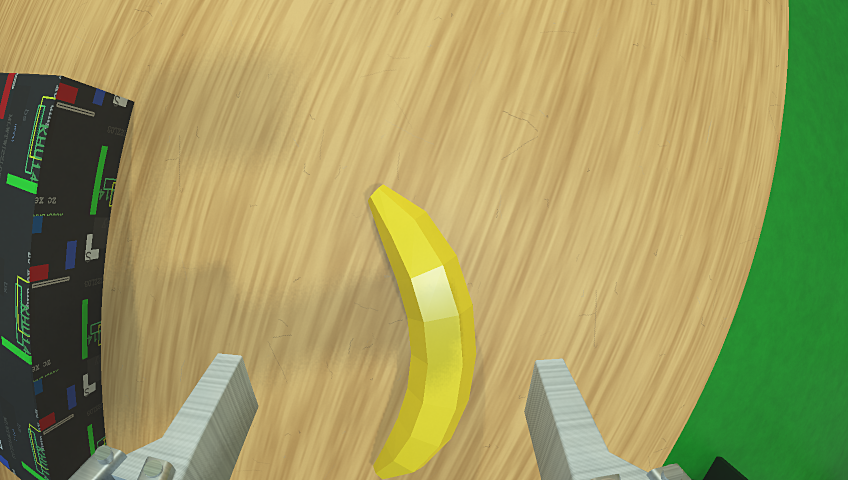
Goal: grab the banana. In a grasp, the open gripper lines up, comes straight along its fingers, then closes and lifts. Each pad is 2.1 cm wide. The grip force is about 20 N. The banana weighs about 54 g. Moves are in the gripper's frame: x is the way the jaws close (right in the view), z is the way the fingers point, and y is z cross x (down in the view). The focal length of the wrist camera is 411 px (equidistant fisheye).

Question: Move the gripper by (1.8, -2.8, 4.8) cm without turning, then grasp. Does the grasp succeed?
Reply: No.
